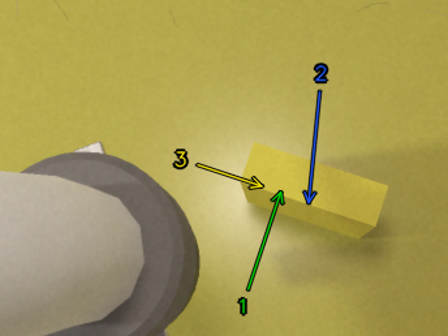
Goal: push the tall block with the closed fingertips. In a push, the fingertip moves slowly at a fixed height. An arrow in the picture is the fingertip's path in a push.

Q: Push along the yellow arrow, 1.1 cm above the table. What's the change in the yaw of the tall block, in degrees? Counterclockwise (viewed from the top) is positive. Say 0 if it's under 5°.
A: 0
